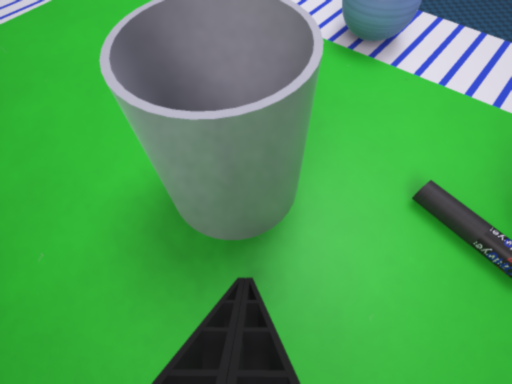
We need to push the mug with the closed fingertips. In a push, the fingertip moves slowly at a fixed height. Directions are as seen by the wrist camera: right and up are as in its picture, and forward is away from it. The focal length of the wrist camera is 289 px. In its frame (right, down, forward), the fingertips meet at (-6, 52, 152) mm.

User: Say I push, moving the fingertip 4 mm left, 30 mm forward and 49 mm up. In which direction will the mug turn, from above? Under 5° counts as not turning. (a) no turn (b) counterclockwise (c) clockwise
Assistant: a

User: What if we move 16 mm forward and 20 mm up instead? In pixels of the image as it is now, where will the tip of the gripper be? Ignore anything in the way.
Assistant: (246, 246)

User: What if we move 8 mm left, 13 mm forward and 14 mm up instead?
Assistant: (231, 259)

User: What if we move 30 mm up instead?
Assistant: (245, 234)
